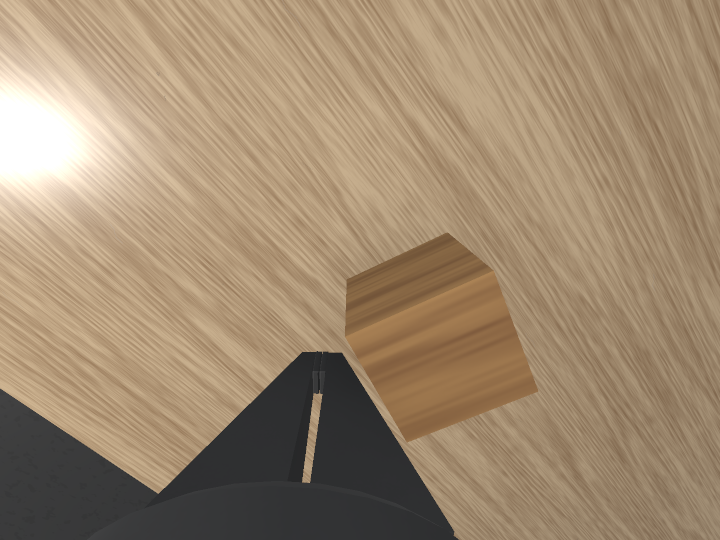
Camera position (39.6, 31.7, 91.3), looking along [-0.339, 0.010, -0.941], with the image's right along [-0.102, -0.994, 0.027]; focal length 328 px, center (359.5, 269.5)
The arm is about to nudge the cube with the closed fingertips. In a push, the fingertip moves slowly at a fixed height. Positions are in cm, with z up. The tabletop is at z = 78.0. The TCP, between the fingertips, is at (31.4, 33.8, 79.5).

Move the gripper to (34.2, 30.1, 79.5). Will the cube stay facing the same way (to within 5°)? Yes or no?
No

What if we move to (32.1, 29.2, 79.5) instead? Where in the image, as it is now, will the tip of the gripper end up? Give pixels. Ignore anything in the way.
(430, 334)

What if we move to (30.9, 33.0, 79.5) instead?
(341, 368)

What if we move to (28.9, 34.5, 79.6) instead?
(314, 411)

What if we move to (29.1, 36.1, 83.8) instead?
(250, 506)
